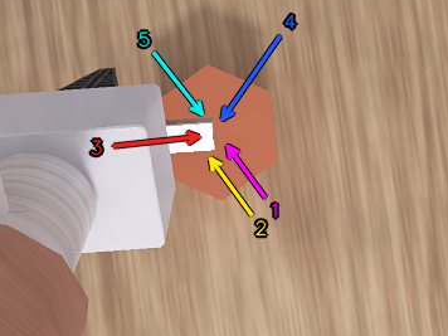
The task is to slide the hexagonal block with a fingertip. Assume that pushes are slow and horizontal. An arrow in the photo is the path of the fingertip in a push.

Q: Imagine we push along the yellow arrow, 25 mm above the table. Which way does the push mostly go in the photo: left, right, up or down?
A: up

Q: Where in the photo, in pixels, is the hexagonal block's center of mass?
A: [217, 133]

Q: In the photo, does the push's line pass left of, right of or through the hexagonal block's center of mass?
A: Left of it

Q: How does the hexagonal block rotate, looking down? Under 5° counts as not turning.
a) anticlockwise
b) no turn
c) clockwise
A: c
